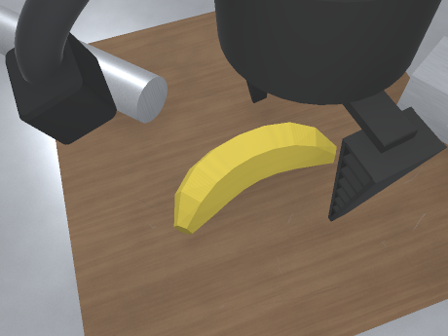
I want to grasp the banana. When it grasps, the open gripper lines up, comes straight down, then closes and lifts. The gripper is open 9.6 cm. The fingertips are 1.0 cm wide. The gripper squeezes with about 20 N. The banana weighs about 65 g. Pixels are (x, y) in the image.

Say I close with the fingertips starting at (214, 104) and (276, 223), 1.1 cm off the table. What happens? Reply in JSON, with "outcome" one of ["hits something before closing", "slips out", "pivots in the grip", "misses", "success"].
{"outcome": "success"}
